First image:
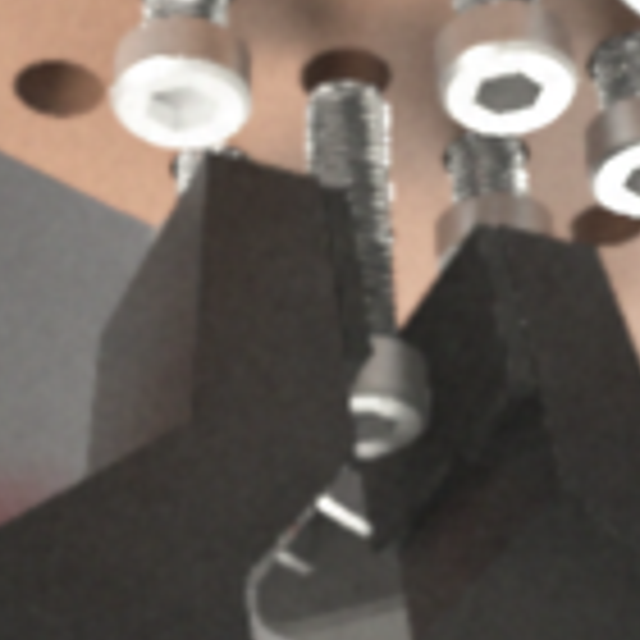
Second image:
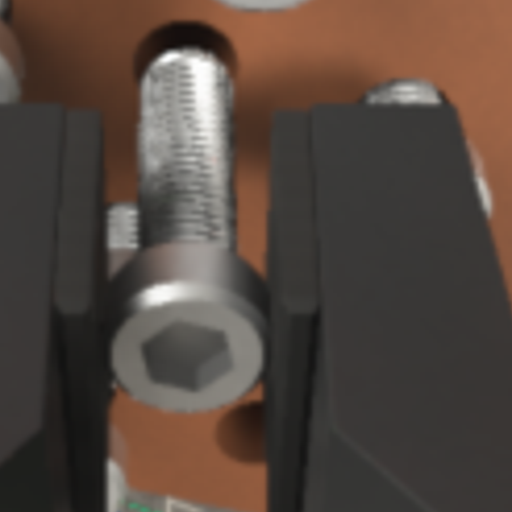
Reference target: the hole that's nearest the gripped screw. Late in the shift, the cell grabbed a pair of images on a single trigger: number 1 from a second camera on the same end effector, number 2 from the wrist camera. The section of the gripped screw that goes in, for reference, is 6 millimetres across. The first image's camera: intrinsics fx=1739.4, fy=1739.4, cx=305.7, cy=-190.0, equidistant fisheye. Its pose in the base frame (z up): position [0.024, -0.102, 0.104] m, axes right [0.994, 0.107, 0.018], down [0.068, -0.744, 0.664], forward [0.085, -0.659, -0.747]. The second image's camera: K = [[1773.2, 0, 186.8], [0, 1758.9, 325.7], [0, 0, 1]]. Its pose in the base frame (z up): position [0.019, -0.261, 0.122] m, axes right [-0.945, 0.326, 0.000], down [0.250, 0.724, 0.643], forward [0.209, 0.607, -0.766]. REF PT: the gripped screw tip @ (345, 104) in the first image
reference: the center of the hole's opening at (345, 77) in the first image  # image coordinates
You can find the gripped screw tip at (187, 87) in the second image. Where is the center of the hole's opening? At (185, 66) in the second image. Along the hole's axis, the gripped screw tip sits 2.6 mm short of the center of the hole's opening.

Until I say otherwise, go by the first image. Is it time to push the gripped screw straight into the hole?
Yes. It's lined up and straight, so slide it straight in.
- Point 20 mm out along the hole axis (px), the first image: (354, 303)
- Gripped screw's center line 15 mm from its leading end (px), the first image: (352, 273)
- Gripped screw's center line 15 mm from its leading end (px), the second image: (187, 223)
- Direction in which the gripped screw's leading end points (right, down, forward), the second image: [0.00, -0.64, 0.77]
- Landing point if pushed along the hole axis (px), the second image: (187, 66)
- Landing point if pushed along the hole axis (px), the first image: (344, 77)
